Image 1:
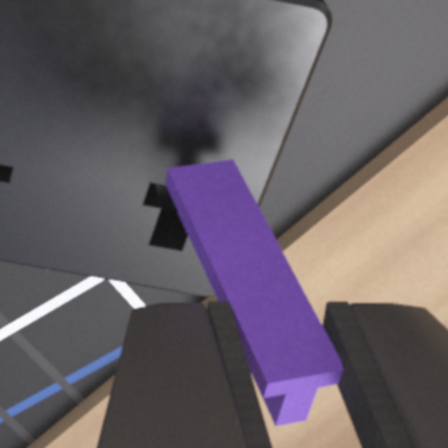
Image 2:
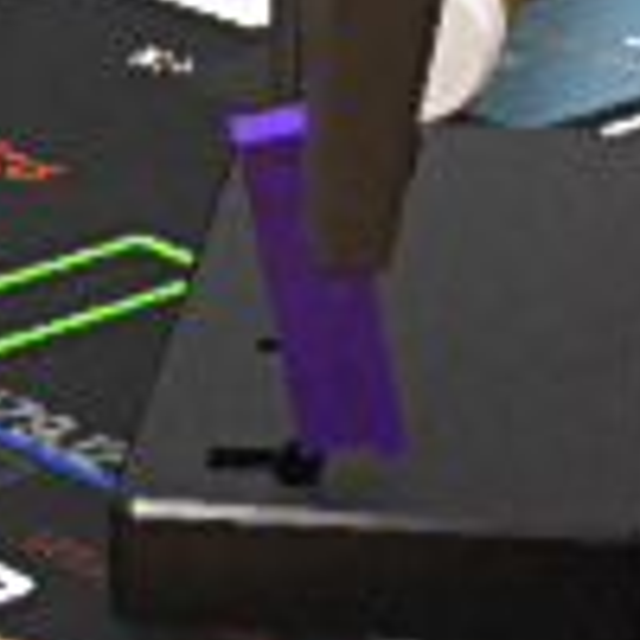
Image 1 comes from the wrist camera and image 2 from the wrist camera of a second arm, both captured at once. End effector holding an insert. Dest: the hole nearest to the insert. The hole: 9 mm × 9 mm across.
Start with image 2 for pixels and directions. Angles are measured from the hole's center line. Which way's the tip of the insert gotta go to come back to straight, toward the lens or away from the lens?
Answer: Toward
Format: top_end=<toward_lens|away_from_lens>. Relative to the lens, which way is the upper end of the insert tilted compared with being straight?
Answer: top_end=toward_lens
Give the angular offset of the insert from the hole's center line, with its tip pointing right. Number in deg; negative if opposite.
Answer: 10
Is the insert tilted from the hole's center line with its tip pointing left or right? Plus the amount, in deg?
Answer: Right, 10°
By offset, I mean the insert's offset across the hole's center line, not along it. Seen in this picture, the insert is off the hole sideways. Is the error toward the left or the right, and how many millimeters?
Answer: Toward the right, 6 mm
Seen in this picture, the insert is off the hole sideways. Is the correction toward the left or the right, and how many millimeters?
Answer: Toward the left, 6 mm
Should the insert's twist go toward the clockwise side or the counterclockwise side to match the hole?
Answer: clockwise
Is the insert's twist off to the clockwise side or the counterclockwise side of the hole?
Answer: counterclockwise
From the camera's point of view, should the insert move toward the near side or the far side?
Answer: Toward the far side.
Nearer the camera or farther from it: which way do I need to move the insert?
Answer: Farther from it.
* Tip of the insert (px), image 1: (195, 188)
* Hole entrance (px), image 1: (175, 219)
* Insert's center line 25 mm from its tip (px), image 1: (281, 364)
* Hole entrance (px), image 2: (265, 460)
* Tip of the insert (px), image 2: (349, 434)
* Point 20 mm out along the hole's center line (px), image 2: (268, 218)
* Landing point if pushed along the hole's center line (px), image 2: (348, 465)
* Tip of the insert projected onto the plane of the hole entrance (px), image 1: (192, 175)
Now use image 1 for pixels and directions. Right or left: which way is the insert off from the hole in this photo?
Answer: It's off to the right.
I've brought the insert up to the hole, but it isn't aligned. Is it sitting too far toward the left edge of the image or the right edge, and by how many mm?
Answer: The right edge, 3 mm
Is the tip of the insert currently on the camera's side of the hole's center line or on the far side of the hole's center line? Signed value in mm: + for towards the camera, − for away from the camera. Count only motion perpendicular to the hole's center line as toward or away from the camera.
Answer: 6
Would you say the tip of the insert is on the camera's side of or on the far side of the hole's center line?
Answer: Camera's side
